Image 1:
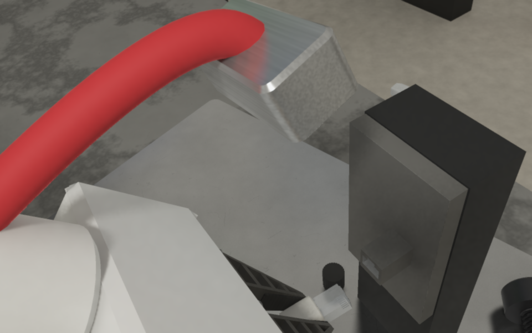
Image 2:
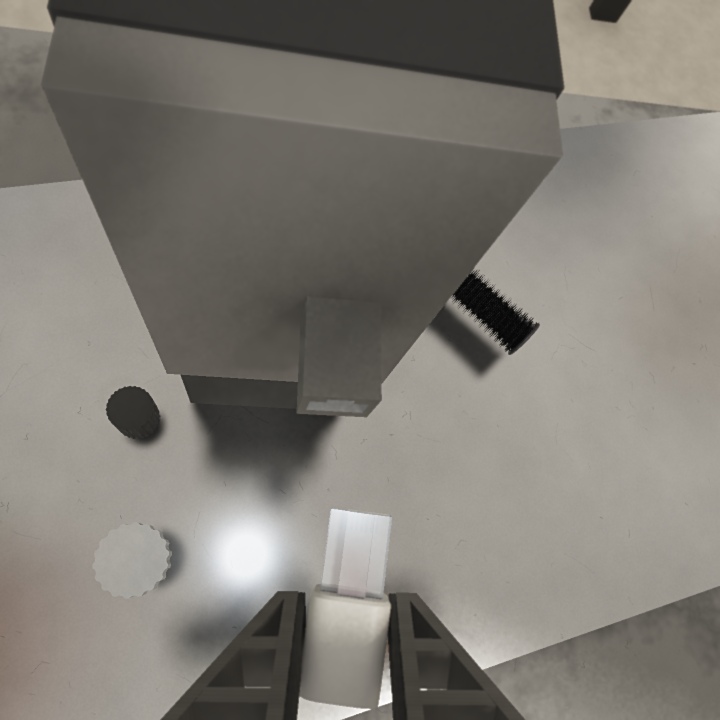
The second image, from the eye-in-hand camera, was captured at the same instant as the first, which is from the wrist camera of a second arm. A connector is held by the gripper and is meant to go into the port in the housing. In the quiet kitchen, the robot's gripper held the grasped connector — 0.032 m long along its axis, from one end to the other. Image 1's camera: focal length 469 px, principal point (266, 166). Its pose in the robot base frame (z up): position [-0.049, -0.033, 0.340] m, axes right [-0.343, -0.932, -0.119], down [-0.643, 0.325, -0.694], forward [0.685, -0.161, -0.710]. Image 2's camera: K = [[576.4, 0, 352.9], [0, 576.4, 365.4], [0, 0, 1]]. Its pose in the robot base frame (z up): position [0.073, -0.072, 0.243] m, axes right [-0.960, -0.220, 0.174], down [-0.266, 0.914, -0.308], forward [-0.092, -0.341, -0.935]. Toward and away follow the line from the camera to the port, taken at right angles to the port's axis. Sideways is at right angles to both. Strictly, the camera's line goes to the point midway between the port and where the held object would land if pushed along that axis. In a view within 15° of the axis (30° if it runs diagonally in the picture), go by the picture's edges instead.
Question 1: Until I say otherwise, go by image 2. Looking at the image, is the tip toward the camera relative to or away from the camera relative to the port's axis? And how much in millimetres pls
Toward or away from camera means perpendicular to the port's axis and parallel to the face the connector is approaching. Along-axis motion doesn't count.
0.0 mm

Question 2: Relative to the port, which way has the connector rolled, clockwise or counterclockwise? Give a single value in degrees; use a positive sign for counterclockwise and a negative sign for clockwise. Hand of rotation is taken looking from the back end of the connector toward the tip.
9

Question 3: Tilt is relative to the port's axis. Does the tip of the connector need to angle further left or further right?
Further left

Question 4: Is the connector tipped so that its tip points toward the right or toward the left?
Its tip points toward the right.

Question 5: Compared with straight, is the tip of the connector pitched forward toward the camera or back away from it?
The tip is pitched forward toward the camera.

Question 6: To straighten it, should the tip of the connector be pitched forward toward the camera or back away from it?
The tip should be pitched back away from the camera.
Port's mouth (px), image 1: (370, 267)
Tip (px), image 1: (344, 295)
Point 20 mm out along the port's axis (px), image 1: (339, 288)
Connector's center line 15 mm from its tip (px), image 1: (318, 311)
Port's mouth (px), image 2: (337, 407)
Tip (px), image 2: (361, 511)
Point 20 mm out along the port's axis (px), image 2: (334, 507)
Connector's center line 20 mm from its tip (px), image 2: (347, 620)
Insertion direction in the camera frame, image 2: [0.01, -0.95, 0.31]
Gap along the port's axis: 20.7 mm
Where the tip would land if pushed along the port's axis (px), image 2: (362, 407)
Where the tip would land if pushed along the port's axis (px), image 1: (377, 273)

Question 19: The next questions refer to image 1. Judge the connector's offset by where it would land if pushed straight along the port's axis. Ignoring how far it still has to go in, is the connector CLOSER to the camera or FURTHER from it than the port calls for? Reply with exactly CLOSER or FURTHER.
CLOSER

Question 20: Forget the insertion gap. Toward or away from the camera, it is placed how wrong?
Too much toward the camera
